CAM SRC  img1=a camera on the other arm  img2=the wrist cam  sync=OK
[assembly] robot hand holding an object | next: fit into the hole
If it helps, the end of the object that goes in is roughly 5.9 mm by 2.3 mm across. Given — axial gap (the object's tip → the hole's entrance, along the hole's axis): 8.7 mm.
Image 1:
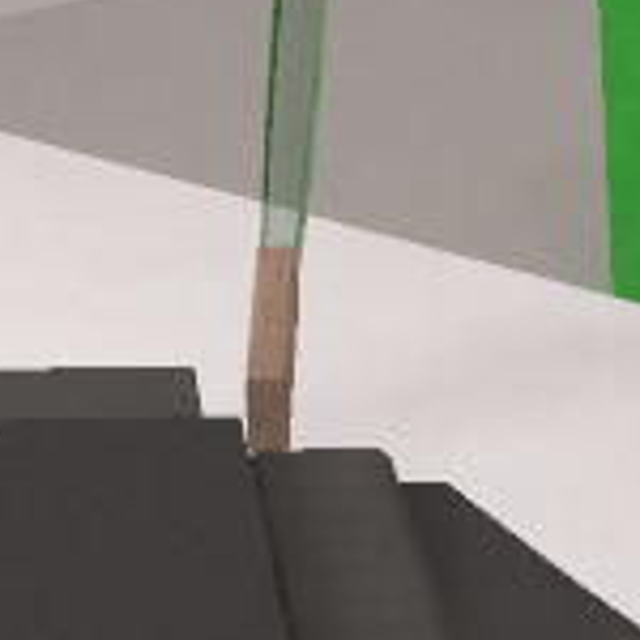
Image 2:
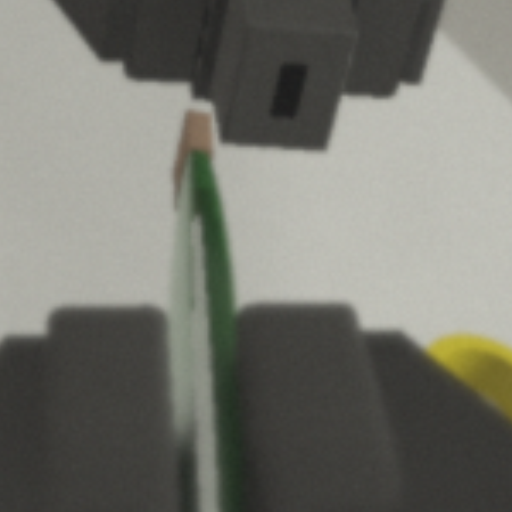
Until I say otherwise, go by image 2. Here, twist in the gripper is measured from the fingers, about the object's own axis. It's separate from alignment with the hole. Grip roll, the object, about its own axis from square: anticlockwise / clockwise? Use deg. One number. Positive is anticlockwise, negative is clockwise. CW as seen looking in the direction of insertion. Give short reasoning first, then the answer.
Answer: Across its tip, its midline runs from (179, 139) to (204, 144)
Square in the fingers, that would run from (178, 141) to (205, 141)
So it's rolled about 12° clockwise
So: -12

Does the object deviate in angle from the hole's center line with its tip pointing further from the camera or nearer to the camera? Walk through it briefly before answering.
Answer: If it were straight, the object would be seen about 37° from end-on
It's seen about 17° from end-on
Its tail end leans 37 - 17 = 20° nearer to the camera, so its tip points further from the camera
So: further

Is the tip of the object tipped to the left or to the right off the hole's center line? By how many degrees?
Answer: right, 1°

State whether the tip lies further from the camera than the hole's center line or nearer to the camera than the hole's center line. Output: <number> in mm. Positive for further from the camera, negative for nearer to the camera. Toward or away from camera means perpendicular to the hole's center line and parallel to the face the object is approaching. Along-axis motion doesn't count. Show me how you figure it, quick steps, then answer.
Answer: Image 2: tip at (192, 141), hole at (288, 91)
Image 1: tip at (267, 417), hole at (91, 487)
Let g be the gap along the axis, d the offset away from image 2's camera, and s the offset to the right in image 2
s ≈ -9.5 mm
In image 2 it looks 2.3 mm out along the axis: 0.59 g + 0.8 d + 0.04 s = 2.3
In image 1 it looks 3.2 mm out along the axis: 0.46 g - 0.82 d + 0.36 s = 3.2
Solving: g = 8.8 mm, d = -3.1 mm
So: -3.1
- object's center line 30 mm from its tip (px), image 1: (292, 93)
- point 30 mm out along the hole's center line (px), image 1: (76, 271)
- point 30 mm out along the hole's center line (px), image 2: (342, 306)
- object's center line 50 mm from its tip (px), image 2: (202, 372)
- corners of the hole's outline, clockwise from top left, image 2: (281, 62), (309, 64), (295, 119), (268, 117)
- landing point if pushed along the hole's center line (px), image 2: (182, 85)
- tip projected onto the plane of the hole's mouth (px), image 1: (283, 489)

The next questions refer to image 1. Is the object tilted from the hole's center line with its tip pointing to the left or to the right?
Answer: left
